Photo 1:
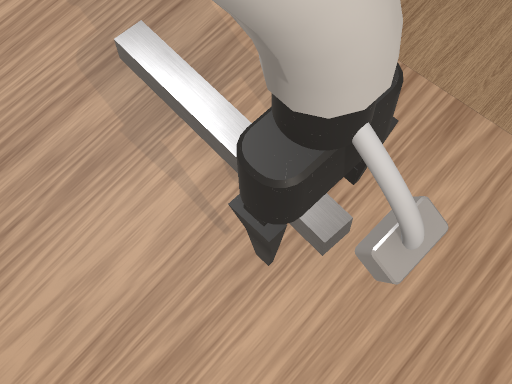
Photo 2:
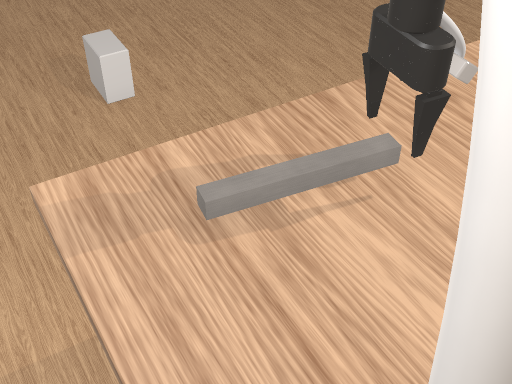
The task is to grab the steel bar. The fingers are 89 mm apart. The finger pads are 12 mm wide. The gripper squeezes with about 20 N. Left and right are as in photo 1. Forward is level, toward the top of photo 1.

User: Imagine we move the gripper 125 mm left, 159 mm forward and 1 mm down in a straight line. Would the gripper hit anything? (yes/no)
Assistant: no
